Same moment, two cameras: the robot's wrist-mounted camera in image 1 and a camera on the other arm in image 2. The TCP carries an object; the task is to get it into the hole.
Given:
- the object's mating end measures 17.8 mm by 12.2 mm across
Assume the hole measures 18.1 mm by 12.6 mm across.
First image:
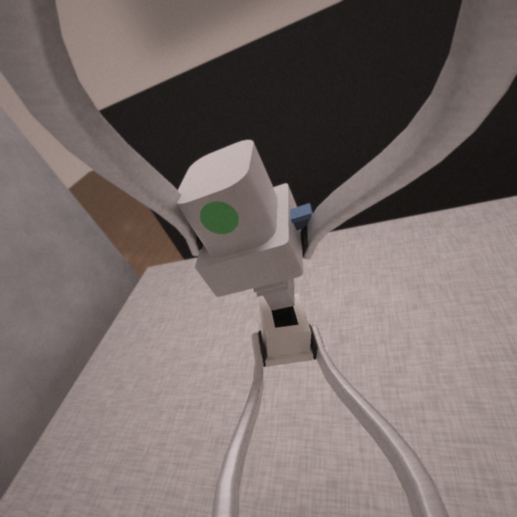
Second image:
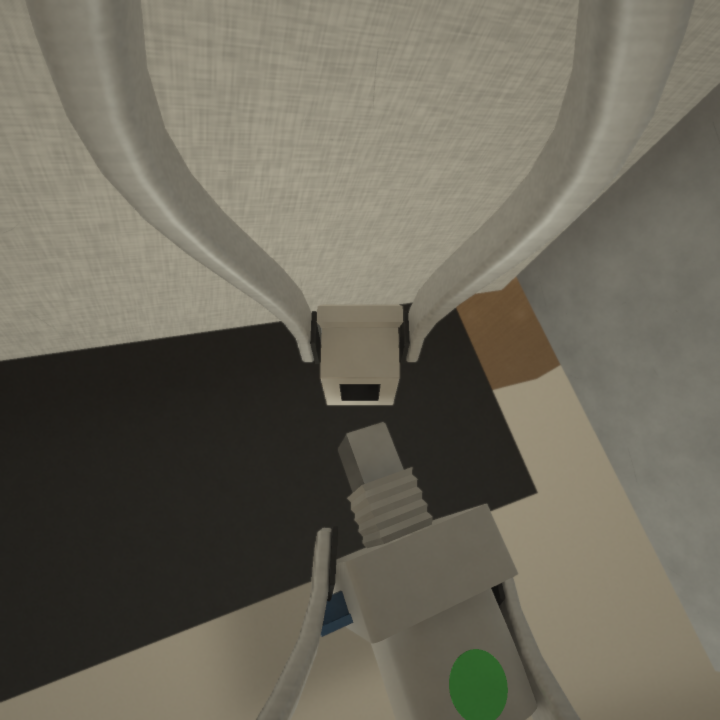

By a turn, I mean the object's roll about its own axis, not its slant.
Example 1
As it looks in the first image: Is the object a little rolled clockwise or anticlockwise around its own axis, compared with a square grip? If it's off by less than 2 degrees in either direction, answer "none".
Clockwise
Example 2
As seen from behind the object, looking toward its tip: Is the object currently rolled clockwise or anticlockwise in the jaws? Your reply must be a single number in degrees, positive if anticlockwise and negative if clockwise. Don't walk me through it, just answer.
-4
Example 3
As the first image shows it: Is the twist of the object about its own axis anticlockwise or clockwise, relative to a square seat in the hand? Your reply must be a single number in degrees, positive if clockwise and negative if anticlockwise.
4
